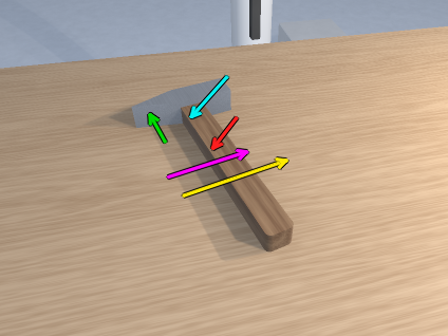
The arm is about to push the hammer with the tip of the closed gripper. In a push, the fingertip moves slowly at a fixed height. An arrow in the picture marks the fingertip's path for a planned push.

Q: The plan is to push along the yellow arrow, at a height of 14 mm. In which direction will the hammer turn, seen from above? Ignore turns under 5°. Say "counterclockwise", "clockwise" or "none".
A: counterclockwise
